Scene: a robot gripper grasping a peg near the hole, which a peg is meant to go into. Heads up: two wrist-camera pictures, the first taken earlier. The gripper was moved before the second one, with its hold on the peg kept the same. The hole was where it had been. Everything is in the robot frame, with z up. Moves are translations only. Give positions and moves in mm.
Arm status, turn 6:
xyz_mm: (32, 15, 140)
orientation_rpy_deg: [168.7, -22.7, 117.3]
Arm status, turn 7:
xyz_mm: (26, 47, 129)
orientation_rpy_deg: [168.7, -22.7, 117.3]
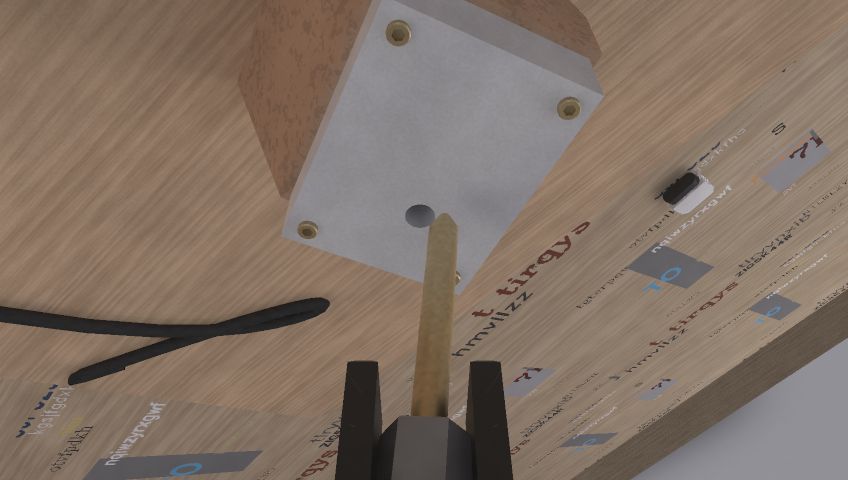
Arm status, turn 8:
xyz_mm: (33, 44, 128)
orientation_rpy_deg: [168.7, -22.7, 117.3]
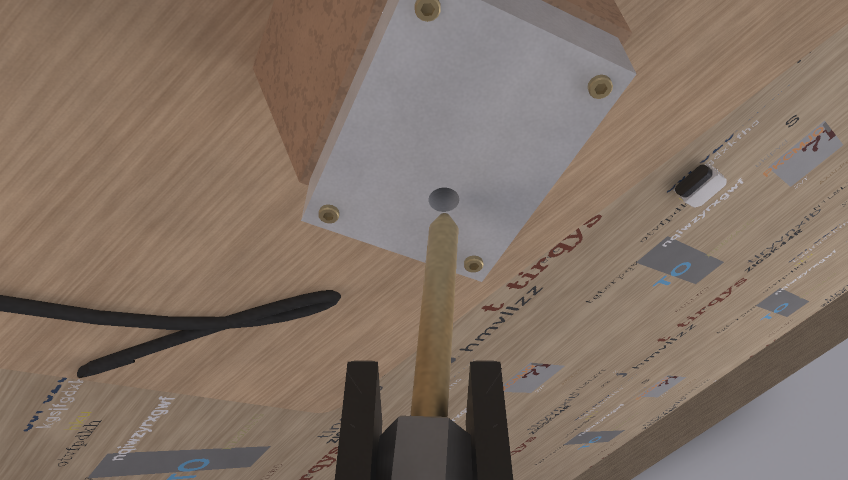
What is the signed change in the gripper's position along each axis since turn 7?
(7, -3, -1)

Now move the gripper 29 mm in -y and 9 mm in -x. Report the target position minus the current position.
(-9, -29, 0)
